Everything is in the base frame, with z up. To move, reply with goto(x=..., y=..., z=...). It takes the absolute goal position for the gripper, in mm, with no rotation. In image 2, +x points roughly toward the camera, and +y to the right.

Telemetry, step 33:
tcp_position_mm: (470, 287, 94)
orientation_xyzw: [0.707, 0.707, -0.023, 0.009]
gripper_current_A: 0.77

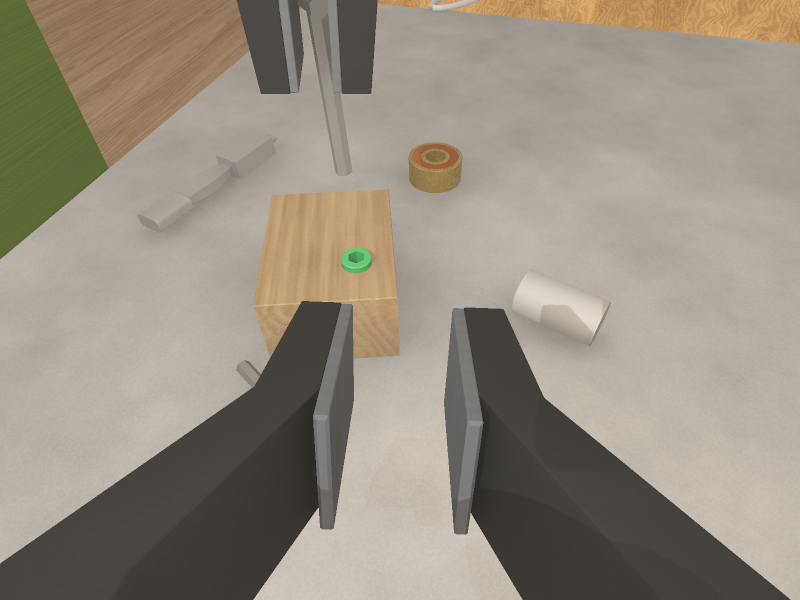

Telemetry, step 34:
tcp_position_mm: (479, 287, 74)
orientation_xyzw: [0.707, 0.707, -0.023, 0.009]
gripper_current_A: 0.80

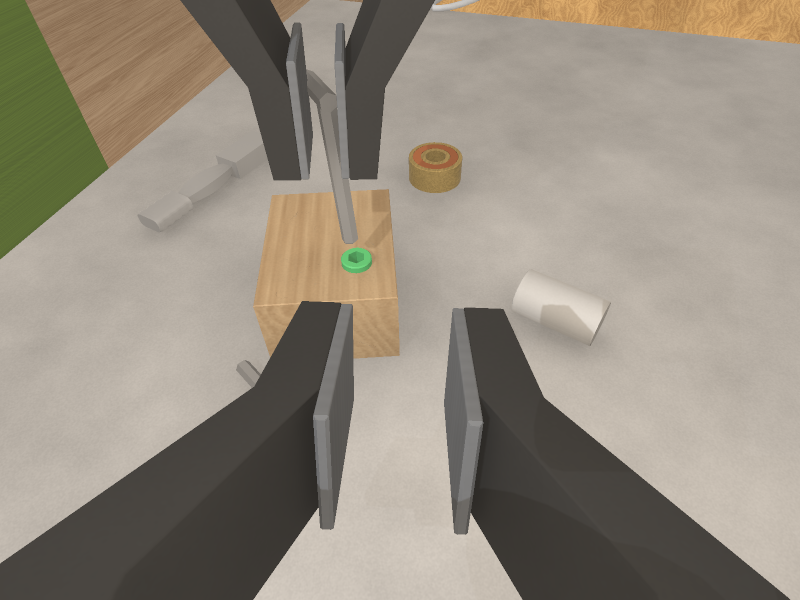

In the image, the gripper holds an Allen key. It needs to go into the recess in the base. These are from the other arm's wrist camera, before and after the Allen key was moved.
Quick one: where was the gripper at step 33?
(470, 287, 94)
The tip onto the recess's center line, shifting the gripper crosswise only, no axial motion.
goto(x=478, y=288, z=74)
